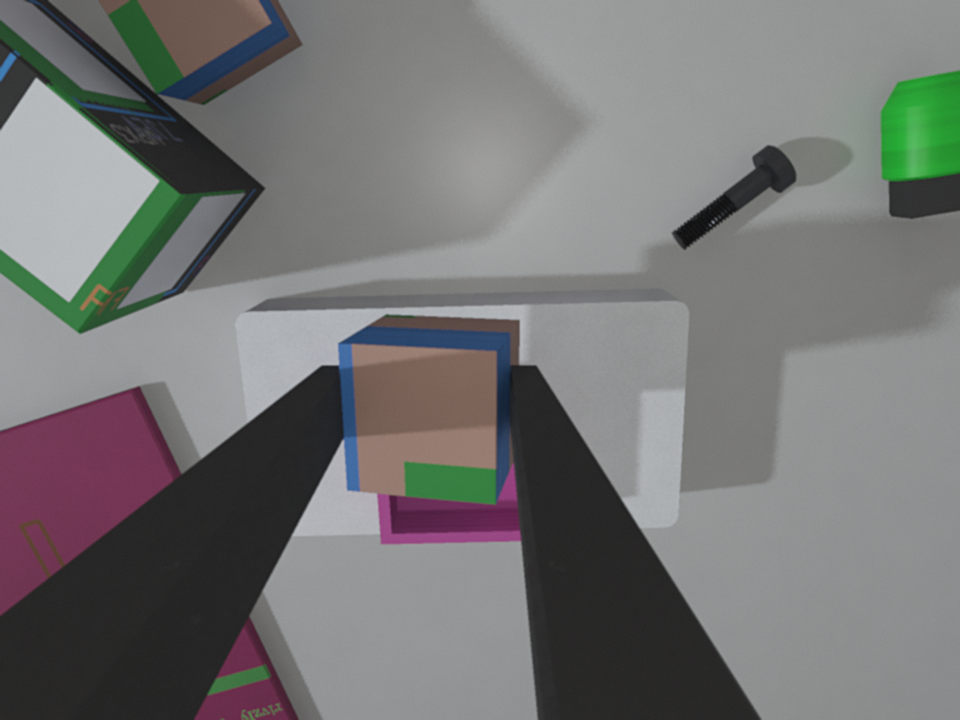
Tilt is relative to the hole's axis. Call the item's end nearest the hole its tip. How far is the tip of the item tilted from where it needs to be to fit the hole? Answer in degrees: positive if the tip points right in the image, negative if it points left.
+11°
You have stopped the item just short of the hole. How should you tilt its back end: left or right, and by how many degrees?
Right, 11°
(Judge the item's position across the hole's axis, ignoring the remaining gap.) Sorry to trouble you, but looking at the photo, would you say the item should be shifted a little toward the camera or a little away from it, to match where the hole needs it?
away
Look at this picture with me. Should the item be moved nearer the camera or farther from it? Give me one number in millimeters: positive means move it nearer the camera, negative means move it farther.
-22.8 mm
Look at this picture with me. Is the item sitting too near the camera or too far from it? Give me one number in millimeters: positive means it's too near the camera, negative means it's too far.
+22.8 mm
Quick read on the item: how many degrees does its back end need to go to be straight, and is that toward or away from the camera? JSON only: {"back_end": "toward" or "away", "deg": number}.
{"back_end": "toward", "deg": 2}
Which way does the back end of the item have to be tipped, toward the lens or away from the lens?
Toward the lens
